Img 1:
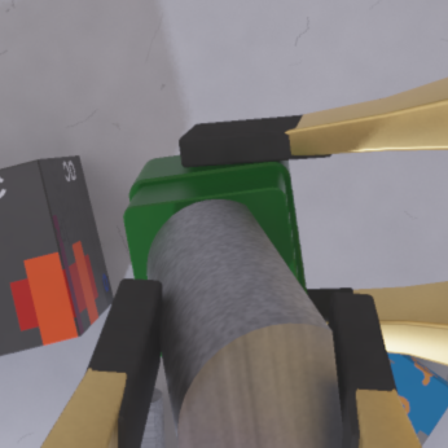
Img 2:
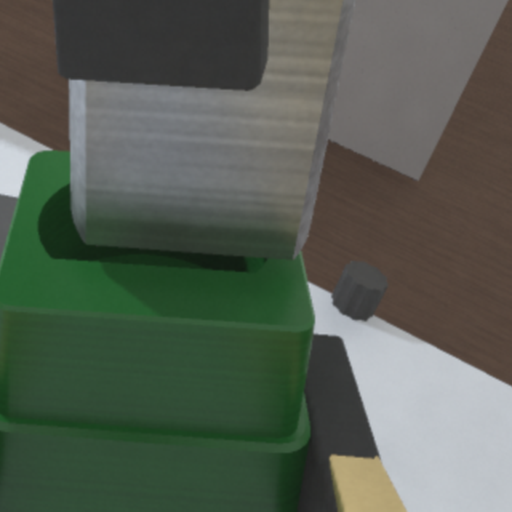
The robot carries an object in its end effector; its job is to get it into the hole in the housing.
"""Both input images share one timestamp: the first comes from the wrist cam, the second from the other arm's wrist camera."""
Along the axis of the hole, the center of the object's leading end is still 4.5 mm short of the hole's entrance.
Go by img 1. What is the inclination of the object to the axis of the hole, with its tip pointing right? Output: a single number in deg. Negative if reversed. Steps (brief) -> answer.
Tip at (215, 265)
50 mm back along its center line: (268, 390)
If it were straight, that would be at (192, 399)
The difference has a component of 73.7 px right
At about 6.92 px/mm, that's 73.7 / 6.92 = 10.7 mm
Its back end leans asin(10.7 / 50) = 12° that way, so its tip points left
Answer: -12

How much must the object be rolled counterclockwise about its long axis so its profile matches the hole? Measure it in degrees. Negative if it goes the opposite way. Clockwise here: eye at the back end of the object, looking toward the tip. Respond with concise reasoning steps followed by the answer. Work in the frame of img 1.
Across its tip, its midline runs from (162, 275) to (266, 255)
Matched to the hole, that would run from (162, 276) to (266, 254)
So it's rolled about 1° clockwise
Answer: 1

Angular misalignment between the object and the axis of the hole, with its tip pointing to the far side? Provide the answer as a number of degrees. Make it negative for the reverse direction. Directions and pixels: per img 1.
3

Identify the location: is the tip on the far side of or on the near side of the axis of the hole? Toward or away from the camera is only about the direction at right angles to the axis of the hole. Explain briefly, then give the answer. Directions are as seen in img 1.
Img 1: tip at (215, 265), hole at (214, 275)
Img 2: tip at (190, 201), hole at (154, 225)
Let g be the gap along the axis, d the offset away from img 1's camera, and s the offset to the right in img 1
s ≈ -0.3 mm
In img 1 it looks -2.0 mm out along the axis: 0.39 g + 0.92 d = -2.0
In img 2 it looks 3.2 mm out along the axis: 0.84 g + 0.15 d - 0.53 s = 3.2
Solving: g = 4.3 mm, d = -4.0 mm
Answer: Near side
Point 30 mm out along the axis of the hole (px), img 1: (203, 342)
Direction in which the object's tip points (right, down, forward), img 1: [-0.18, -0.15, 0.97]
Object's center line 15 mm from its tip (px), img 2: (199, 103)
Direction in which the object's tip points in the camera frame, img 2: [-0.02, 0.80, 0.60]
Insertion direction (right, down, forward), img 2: [-0.04, 0.91, 0.42]
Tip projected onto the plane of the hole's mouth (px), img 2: (187, 232)
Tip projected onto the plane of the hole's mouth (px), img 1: (216, 257)
